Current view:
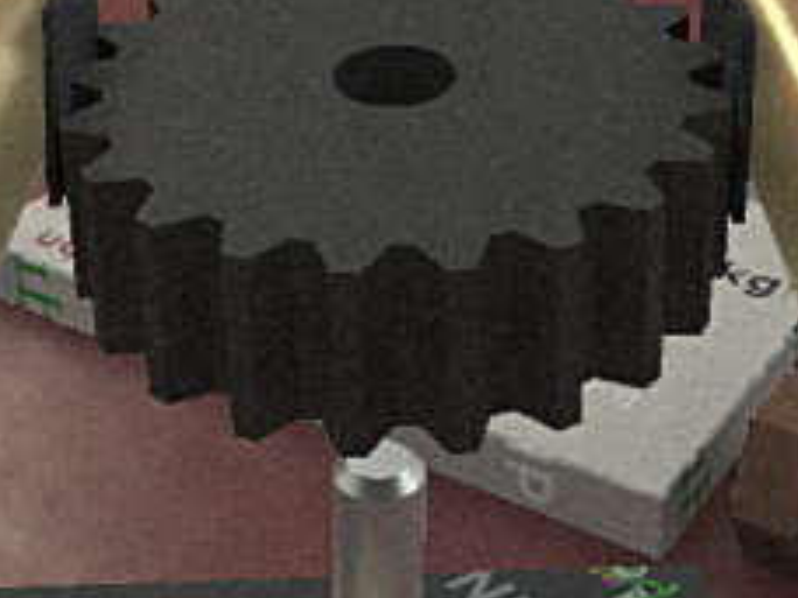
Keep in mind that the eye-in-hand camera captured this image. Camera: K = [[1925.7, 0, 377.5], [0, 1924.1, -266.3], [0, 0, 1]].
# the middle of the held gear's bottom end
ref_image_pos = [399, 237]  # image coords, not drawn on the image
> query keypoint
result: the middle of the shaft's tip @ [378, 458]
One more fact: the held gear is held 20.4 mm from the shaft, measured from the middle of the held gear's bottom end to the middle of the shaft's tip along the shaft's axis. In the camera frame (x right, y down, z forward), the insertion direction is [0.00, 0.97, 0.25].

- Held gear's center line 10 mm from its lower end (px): [396, 123]
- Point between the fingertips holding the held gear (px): [398, 24]
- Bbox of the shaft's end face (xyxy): [346, 439, 410, 478]
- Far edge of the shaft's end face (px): [378, 439]
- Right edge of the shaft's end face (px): [410, 458]
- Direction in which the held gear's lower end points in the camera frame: [0.03, 0.94, 0.33]
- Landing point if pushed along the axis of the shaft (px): [398, 468]
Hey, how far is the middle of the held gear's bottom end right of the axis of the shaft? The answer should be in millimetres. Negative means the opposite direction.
1.6
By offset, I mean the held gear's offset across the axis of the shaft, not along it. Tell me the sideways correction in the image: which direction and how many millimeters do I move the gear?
Left, 1.6 mm
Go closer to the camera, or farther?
Farther.
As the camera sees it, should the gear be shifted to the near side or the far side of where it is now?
the far side
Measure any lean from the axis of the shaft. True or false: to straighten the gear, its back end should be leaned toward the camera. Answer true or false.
false
